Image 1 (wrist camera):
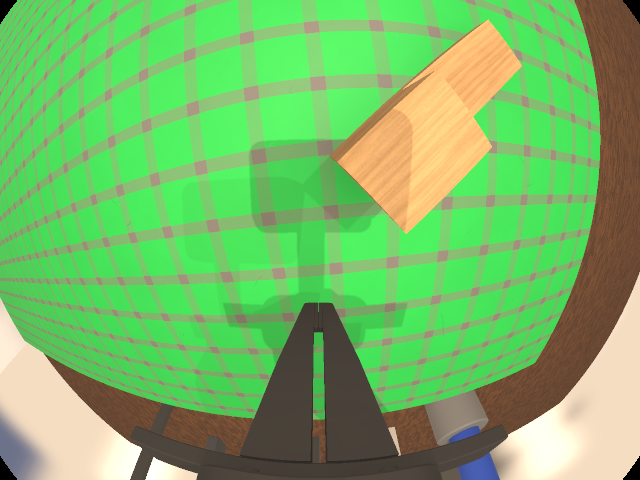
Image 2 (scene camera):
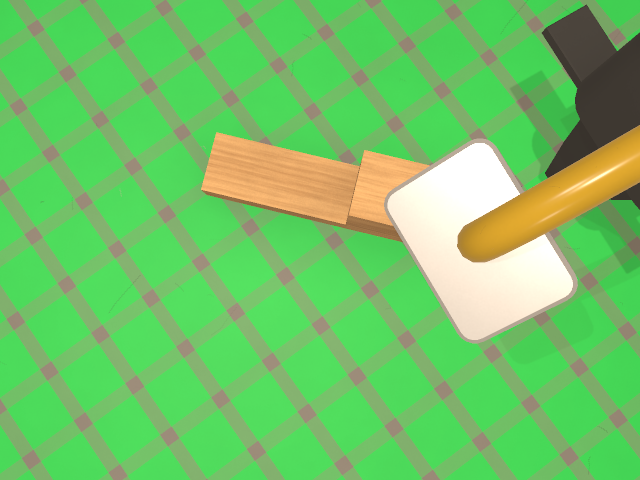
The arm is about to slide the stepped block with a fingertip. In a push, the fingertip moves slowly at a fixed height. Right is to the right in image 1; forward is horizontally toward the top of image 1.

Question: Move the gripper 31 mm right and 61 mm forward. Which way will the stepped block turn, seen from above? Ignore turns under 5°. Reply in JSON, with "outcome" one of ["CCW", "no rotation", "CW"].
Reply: {"outcome": "no rotation"}
